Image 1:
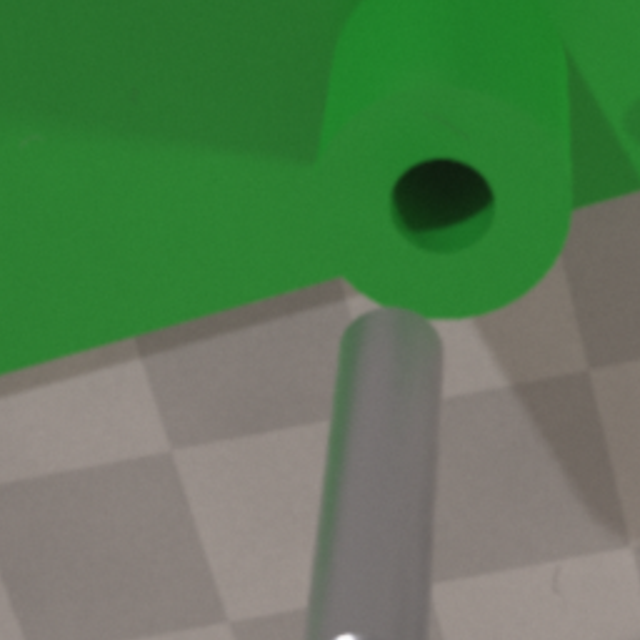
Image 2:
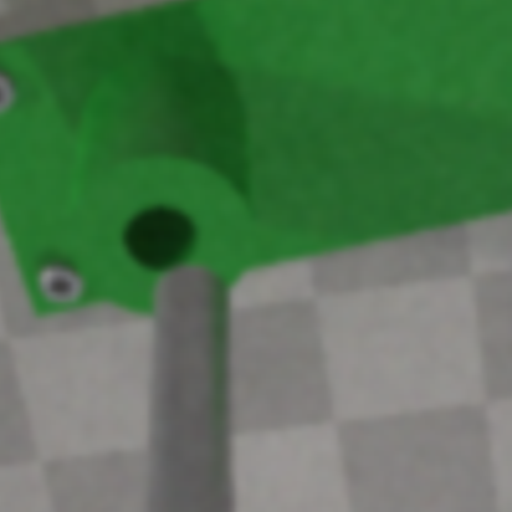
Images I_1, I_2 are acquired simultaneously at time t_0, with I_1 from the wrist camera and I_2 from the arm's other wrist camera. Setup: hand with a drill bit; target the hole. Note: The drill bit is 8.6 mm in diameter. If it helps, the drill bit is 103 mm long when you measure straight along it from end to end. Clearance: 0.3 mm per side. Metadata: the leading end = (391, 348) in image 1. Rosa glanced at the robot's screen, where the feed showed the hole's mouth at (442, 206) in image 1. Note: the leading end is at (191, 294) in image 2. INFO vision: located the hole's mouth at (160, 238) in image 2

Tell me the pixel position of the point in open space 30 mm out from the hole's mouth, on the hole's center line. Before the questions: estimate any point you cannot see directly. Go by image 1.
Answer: (431, 380)
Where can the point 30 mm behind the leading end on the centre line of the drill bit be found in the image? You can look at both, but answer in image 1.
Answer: (373, 556)
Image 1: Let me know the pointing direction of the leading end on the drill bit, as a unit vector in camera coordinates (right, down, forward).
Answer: [0.00, -0.47, 0.88]
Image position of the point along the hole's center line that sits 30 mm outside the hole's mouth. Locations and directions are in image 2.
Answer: (155, 382)
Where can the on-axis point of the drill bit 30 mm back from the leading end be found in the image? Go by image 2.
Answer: (190, 459)
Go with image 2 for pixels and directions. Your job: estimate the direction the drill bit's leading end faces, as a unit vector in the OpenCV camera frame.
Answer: [0.00, -0.50, 0.87]
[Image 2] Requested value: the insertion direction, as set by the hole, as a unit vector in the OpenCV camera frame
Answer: [0.00, -0.50, 0.87]
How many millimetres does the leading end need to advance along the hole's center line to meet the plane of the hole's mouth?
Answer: 18 mm
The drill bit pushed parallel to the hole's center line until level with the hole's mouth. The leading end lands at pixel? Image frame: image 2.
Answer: (192, 212)
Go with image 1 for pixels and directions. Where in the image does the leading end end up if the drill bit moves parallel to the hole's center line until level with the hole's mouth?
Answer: (400, 245)
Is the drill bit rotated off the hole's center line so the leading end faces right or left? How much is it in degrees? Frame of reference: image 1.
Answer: 0 degrees
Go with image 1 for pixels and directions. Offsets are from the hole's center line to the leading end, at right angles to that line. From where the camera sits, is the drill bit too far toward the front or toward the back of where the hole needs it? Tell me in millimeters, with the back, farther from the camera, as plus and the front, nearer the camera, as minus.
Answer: +4 mm
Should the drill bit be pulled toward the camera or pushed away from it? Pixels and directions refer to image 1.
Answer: pulled
